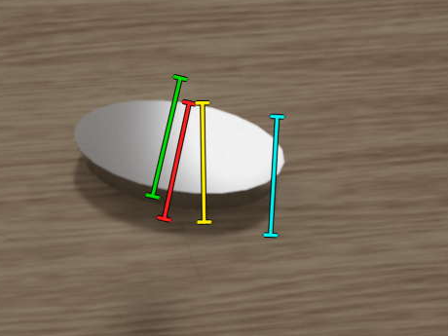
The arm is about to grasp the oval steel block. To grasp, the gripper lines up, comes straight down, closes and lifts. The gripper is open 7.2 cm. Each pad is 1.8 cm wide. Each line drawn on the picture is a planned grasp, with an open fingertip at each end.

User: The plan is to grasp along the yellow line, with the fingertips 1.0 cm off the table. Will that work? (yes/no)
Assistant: yes
